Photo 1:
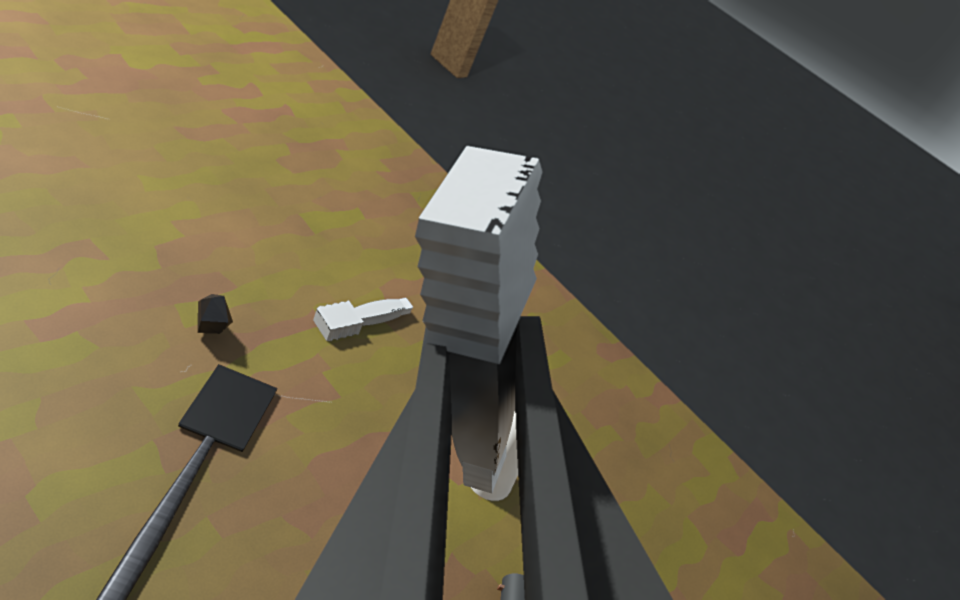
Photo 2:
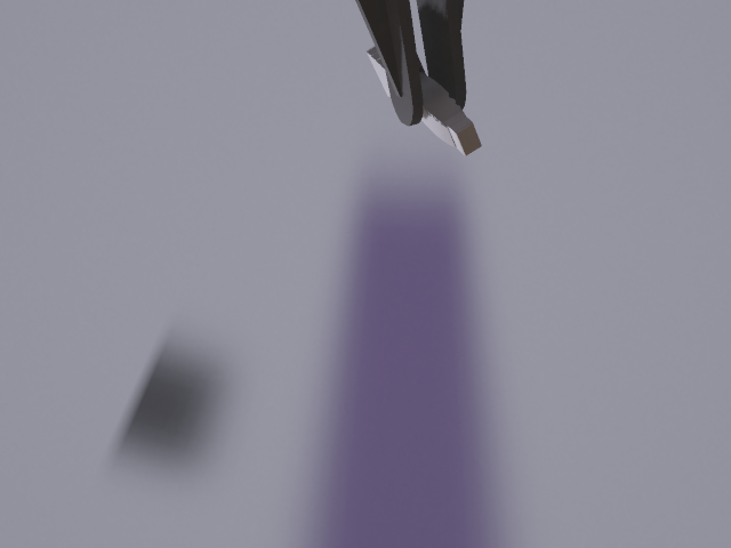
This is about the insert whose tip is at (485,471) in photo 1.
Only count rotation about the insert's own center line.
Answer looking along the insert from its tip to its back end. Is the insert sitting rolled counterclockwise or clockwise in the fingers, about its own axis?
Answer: Counterclockwise
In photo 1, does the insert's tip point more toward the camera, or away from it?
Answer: Away
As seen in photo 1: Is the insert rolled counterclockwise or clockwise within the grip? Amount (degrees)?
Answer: 19 deg clockwise
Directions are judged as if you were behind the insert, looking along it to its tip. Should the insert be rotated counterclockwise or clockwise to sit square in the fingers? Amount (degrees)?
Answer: 19 deg counterclockwise
